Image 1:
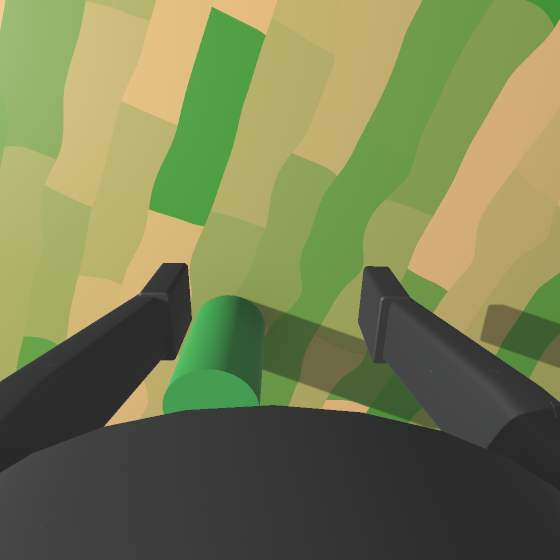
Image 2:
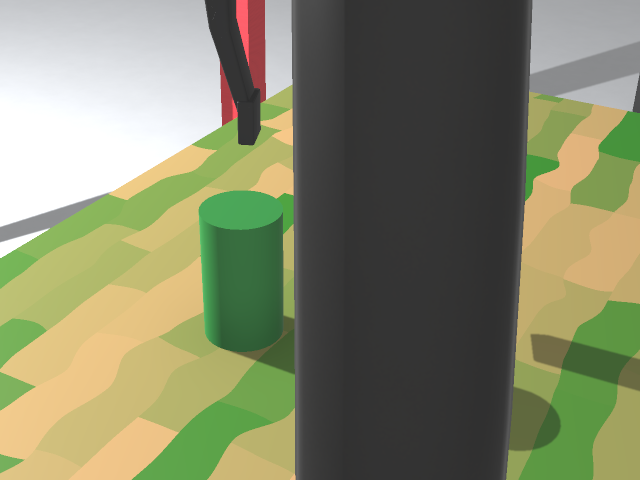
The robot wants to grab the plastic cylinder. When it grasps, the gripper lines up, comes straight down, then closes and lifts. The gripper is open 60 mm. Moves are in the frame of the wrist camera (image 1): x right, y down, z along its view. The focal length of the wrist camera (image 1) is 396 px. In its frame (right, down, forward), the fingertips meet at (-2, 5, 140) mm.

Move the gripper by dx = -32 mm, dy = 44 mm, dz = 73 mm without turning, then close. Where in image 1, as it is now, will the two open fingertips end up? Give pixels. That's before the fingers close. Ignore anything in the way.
(161, 370) and (272, 372)

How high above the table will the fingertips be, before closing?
36 mm

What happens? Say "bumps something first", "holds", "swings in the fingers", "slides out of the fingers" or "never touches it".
holds

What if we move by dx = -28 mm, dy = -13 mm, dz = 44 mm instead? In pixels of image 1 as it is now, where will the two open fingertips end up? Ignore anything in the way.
(152, 262) and (281, 264)

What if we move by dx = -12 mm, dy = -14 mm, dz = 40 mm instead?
(183, 259) and (315, 261)

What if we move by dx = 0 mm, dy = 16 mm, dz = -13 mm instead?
(180, 344) and (368, 347)

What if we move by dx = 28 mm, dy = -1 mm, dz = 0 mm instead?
(270, 291) and (440, 293)

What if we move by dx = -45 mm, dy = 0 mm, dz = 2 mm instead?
(65, 292) and (232, 295)

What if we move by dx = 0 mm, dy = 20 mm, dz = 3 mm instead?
(192, 348) and (358, 351)
